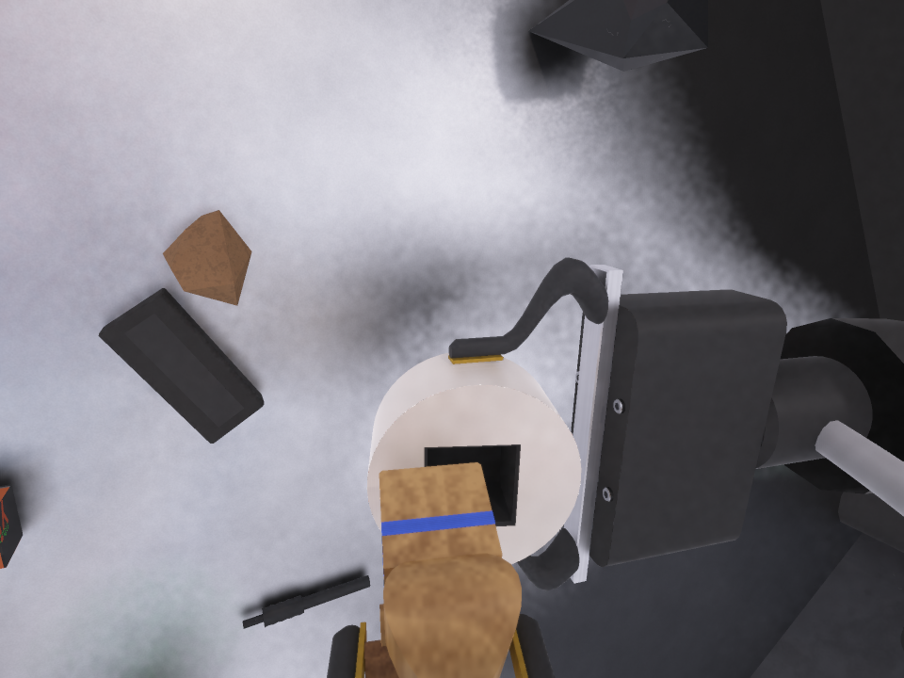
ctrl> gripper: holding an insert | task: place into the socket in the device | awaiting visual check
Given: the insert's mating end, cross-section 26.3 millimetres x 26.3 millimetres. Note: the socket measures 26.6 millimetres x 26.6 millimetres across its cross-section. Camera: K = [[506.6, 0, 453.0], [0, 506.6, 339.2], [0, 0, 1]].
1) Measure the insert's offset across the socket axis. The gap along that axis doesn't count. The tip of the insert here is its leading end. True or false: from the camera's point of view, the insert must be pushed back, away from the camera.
True
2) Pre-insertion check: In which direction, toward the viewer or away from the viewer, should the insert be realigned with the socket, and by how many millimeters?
Away from the viewer, 8.4 mm
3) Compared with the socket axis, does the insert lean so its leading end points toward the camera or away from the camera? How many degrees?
Toward, 22°
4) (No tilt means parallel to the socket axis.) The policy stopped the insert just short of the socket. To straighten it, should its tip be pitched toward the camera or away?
Its tip should be pitched away from the camera.
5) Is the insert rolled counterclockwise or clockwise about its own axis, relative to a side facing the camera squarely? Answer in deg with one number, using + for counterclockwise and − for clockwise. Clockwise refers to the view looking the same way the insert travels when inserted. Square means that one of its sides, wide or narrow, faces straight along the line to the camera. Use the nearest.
-6
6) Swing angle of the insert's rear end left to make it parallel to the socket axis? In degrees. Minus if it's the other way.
+1
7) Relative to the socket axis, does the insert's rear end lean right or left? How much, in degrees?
Right, 1°
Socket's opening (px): [471, 488]
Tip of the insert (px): [428, 494]
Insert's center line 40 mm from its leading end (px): [450, 655]
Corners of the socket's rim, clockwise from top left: [427, 450], [517, 447], [512, 523], [427, 527]
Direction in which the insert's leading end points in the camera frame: [-0.15, -0.62, 0.77]
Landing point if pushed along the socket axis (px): [426, 471]
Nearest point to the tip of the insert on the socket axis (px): [477, 512]
